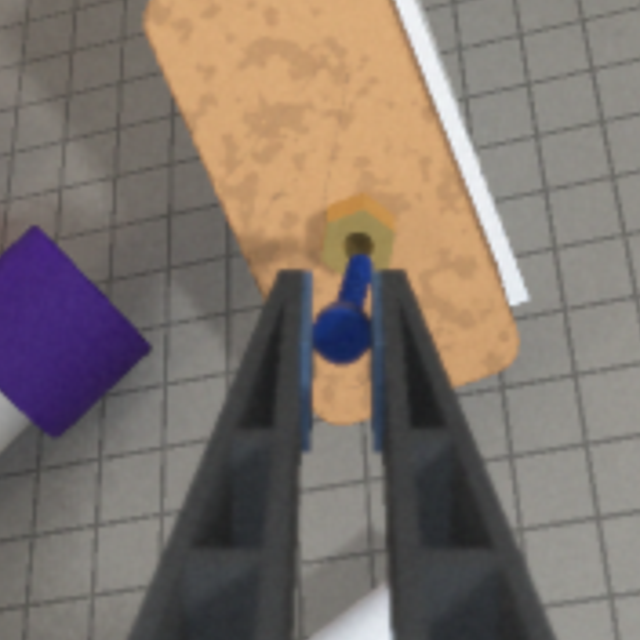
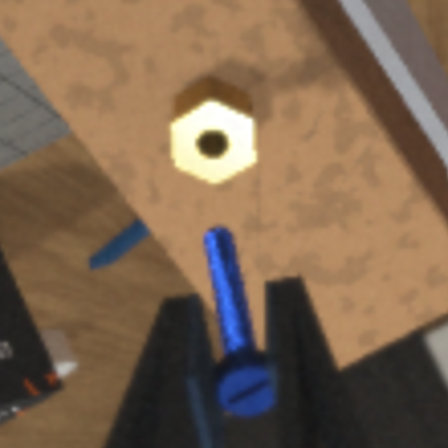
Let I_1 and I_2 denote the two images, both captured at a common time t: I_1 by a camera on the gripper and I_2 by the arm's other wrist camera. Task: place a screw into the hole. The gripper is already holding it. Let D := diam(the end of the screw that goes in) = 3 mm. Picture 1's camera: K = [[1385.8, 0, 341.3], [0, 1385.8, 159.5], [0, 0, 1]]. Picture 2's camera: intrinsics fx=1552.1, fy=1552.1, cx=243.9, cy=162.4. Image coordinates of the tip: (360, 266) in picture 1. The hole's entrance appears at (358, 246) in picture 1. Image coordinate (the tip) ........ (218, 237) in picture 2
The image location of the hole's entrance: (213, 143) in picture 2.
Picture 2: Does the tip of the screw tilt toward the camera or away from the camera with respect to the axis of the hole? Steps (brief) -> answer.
If it were straight, the screw would be seen about 31° from end-on
It's seen about 35° from end-on
Its tail end leans 35 - 31 = 4° away from the camera, so its tip points toward the camera
Answer: toward

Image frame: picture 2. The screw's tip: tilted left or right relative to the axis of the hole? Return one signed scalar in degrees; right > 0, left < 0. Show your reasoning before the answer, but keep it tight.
Tip at (218, 237)
20 mm back along its center line: (243, 366)
If it were straight, that would be at (220, 357)
The difference has a component of 23.4 px right
At about 11.6 px/mm, that's 23.4 / 11.6 = 2.0 mm
Its tail end leans asin(2.0 / 20) = 6° that way, so its tip points left
Answer: -6
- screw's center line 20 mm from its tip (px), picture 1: (343, 326)
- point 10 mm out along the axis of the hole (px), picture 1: (358, 276)
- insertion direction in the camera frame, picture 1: [0.00, -0.29, 0.96]
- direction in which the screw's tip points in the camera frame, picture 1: [0.09, -0.21, 0.97]
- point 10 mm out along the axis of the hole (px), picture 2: (213, 190)
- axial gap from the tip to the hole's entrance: 14.3 mm
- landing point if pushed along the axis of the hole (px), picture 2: (217, 167)
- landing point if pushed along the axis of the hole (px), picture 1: (359, 223)

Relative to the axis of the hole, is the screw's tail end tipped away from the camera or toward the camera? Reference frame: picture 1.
toward

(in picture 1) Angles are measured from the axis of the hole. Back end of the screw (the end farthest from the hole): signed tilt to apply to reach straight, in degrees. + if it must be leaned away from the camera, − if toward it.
4°

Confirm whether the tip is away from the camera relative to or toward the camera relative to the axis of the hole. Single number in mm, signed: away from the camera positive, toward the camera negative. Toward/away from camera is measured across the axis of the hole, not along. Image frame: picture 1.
-2.9

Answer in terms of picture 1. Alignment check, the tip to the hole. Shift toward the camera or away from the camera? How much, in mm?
away, 2.9 mm
